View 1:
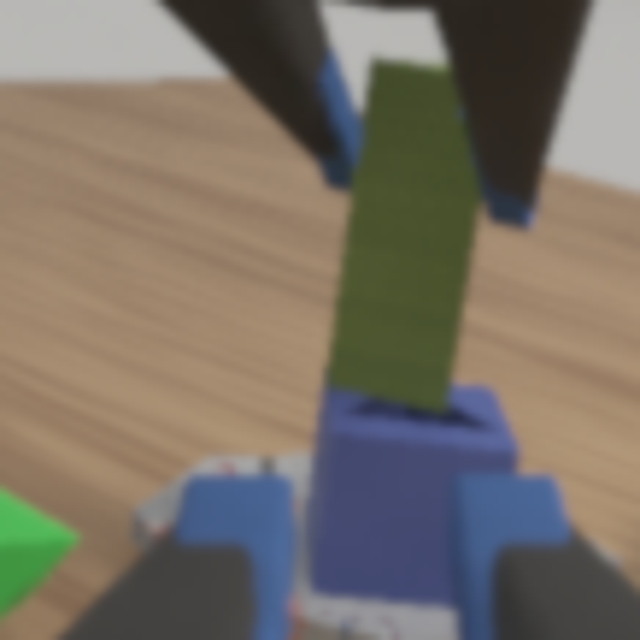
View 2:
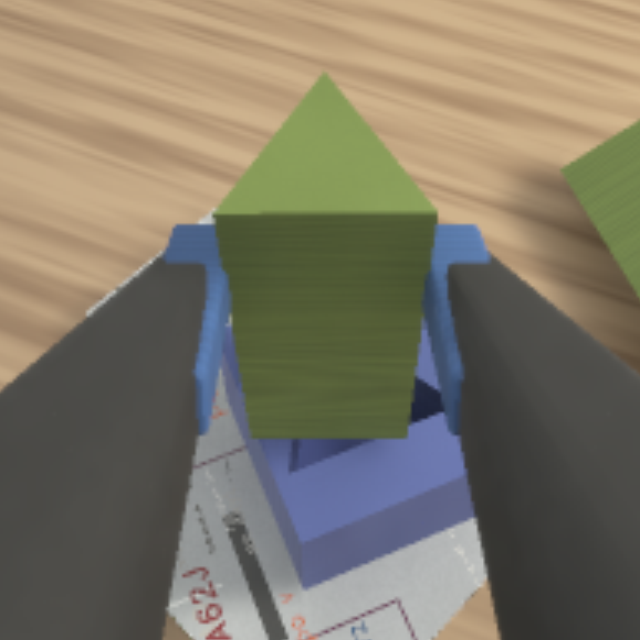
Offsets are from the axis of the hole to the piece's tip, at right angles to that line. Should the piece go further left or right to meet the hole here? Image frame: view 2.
right
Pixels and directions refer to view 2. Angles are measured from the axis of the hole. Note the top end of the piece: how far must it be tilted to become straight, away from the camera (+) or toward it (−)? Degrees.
-3°
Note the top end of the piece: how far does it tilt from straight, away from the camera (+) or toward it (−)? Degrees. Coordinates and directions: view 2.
3°
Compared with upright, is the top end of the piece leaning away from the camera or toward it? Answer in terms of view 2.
away
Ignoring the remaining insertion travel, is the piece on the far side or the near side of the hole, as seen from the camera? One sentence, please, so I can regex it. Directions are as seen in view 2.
It is on the near side.
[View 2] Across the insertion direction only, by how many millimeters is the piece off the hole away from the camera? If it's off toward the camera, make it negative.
-2 mm
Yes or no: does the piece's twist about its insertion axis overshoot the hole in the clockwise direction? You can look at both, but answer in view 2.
Yes
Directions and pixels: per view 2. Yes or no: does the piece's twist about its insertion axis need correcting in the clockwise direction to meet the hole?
No
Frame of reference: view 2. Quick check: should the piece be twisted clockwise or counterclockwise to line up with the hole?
counterclockwise
